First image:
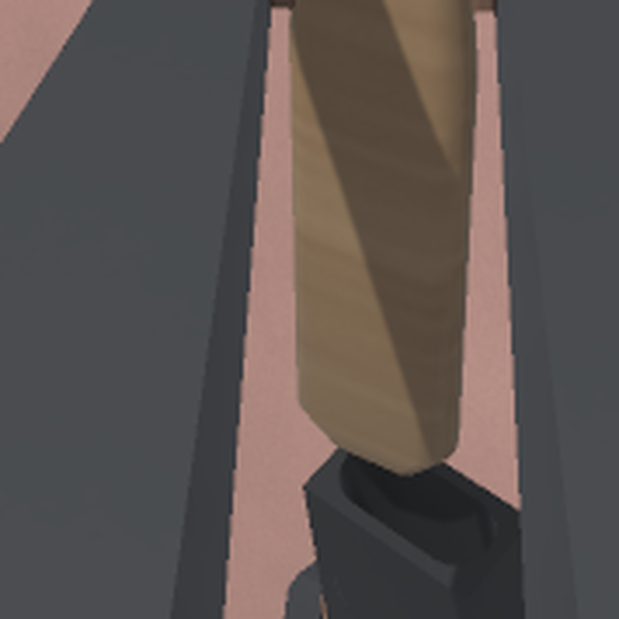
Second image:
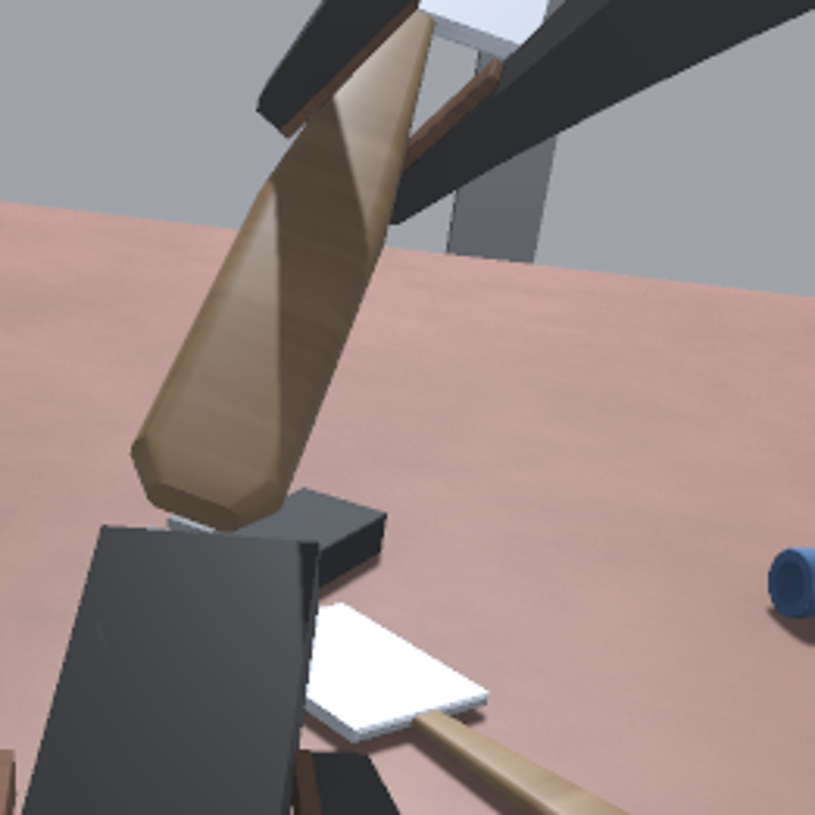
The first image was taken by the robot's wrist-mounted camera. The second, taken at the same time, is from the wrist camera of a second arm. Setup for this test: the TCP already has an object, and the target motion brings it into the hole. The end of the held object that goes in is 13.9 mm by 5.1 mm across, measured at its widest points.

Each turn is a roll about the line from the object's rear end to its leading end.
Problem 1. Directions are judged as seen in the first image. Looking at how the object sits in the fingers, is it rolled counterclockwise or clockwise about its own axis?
Clockwise
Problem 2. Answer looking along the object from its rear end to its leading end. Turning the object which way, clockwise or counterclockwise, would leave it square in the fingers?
Counterclockwise
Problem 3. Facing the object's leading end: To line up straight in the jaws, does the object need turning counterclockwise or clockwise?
Clockwise
